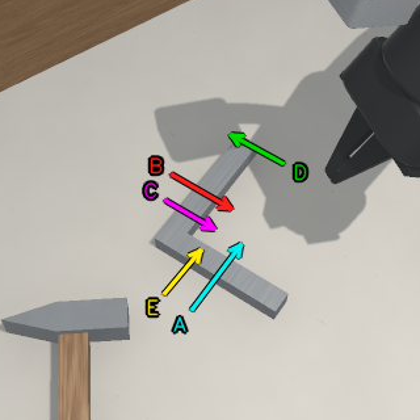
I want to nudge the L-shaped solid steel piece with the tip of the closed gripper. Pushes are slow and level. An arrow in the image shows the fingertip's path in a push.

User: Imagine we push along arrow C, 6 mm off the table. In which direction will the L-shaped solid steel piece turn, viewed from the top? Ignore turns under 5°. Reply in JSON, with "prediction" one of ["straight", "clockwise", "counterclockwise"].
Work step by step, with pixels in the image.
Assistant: The push goes from (165, 200) to (213, 228).
In the image, it goes mostly right.
The center of mass is at (217, 228).
The push's line passes through the center of mass.
Pushing right, through the center of mass, slides it with almost no turn.
Answer: {"prediction": "straight"}
